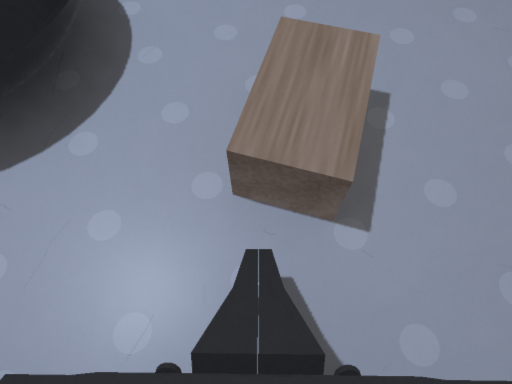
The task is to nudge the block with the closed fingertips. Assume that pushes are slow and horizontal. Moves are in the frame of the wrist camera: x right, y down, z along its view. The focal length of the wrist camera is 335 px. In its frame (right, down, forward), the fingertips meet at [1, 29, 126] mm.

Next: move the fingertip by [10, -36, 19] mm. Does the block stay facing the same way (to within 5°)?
Yes.

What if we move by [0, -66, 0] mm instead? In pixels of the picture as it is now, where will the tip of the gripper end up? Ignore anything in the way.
[258, 93]

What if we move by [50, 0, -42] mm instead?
[460, 307]

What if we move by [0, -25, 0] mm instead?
[258, 203]

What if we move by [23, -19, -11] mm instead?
[325, 221]
